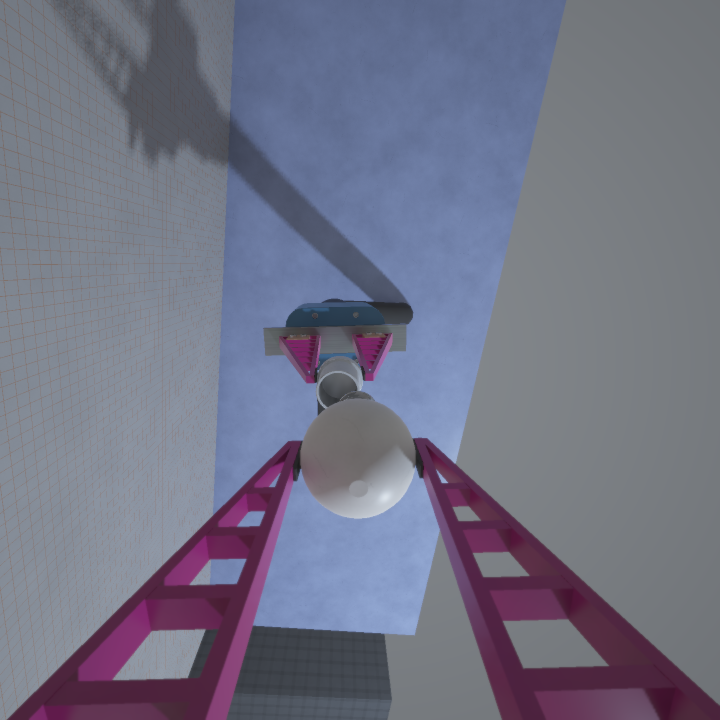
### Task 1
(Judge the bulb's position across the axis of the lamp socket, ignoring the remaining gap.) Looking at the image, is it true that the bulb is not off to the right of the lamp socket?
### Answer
No
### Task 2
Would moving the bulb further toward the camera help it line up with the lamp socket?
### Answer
No
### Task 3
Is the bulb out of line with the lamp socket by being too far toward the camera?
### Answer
Yes
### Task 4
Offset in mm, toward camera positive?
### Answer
1.6 mm
